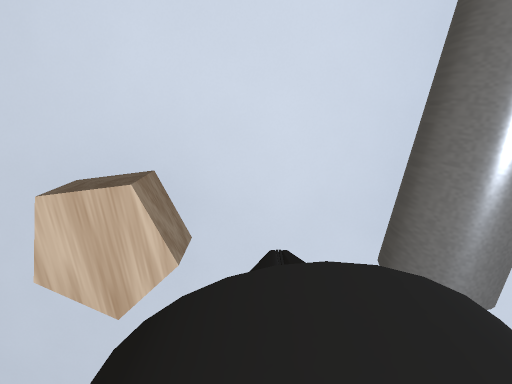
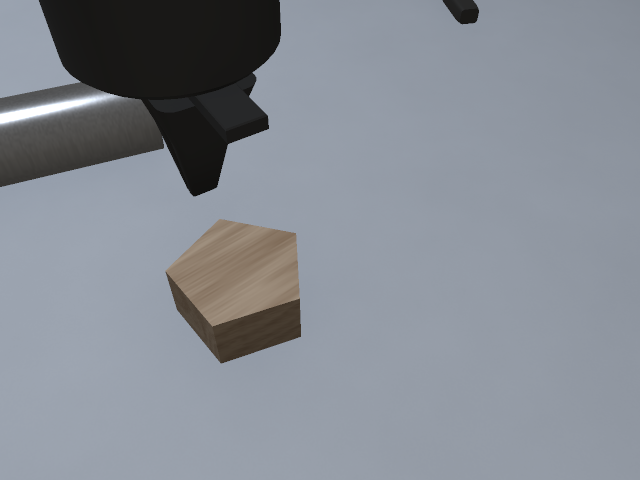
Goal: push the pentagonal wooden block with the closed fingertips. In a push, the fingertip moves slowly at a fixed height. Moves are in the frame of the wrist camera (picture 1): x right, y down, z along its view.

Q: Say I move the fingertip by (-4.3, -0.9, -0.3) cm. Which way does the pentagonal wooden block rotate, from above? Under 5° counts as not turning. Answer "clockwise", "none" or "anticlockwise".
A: none

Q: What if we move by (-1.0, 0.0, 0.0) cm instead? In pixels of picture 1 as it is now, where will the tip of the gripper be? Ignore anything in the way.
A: (254, 263)

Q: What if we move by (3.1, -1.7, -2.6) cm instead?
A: (381, 229)
